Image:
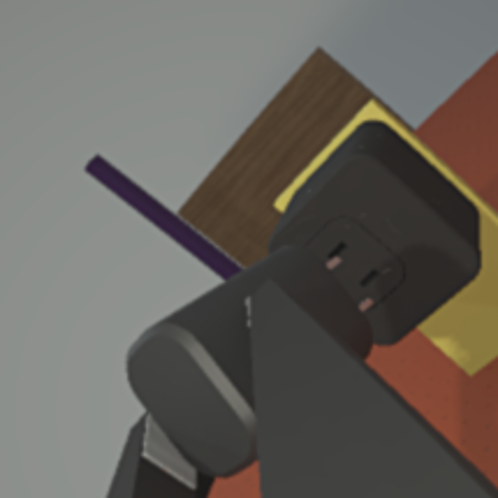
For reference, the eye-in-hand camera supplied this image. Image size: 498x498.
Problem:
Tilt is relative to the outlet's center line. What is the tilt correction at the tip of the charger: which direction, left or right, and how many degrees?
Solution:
Left, 20°
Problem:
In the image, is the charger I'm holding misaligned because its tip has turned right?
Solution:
Yes
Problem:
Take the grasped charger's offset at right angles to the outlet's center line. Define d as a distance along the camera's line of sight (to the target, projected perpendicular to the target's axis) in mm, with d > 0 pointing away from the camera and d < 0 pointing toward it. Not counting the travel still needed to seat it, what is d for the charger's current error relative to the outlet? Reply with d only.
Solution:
-15
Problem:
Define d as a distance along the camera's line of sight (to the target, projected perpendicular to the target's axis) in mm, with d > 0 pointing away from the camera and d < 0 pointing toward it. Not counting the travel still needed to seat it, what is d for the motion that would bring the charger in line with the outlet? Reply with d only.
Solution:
15
